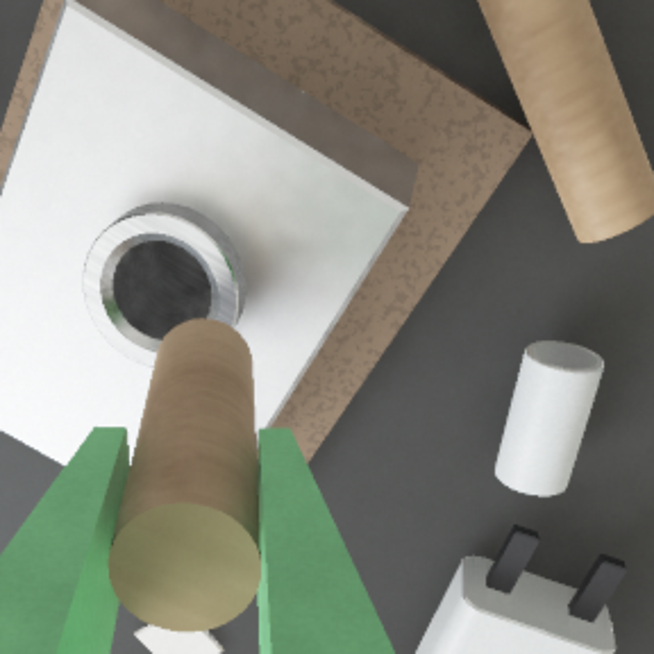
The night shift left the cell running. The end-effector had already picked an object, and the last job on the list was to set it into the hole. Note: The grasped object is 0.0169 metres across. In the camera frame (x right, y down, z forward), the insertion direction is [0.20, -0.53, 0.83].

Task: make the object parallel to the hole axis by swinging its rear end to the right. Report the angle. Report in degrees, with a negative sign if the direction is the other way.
-12
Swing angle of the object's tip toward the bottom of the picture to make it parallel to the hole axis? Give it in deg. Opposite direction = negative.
-3
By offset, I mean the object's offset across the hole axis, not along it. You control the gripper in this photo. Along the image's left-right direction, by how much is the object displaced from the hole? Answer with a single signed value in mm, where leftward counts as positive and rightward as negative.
-11.7 mm
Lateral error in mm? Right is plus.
11.7 mm
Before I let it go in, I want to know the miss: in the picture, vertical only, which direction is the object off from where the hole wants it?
Down
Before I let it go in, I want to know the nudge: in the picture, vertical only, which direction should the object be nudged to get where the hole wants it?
Up
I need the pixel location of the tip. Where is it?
(204, 366)
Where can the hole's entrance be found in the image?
(159, 295)
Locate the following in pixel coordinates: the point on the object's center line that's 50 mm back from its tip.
(191, 505)
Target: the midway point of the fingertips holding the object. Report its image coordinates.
(193, 476)
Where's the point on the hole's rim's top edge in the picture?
(156, 243)
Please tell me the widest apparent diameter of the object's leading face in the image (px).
98 px
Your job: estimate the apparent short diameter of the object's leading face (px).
92 px
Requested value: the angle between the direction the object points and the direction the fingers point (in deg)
0 deg
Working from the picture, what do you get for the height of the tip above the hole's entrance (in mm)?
13.3 mm
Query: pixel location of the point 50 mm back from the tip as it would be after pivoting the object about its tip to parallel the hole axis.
(107, 521)
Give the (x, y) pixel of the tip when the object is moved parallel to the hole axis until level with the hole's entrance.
(222, 337)
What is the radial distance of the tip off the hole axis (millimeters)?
13.8 mm
